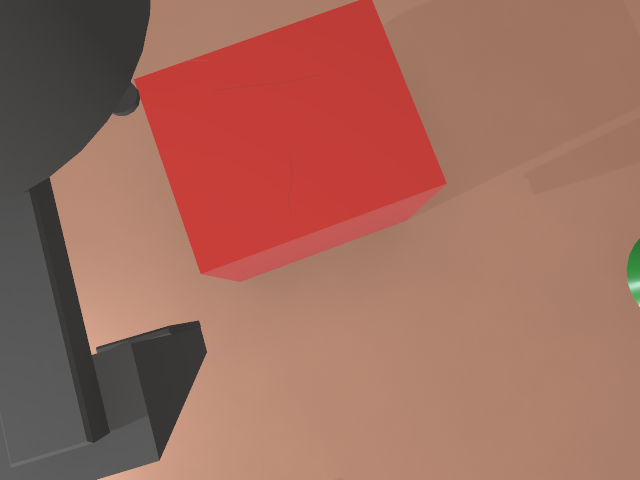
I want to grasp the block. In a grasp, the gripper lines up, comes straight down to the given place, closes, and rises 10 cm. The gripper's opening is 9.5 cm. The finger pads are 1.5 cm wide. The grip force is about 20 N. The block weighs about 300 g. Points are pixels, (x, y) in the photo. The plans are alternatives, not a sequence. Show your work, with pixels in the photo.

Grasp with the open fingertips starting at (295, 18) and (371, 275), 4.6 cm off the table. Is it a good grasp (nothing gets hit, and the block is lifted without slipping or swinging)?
Way in: clear.
The fingers overlap it by 2.5 cm from their tips.
Width at the pads: 6.2 cm
Once gripped, the pads press on it head-on.
Weight: about 300 g
Center of mass: (294, 162), 1.4 cm horizontally from the middle of where it's gripped
The pads can hold that.
Answer: Yes.

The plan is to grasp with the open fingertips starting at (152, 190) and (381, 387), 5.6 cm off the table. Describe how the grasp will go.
Way in: clear.
The fingers overlap it by 1.4 cm from their tips.
They meet a corner or a slope.
That's too steep for friction to hold.
Answer: It slips out as the fingers close.

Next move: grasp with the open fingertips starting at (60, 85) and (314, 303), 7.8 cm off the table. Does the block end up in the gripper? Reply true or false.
Way in: clear.
Between the pads: nothing. They close 0.7 cm short of it.
Answer: false
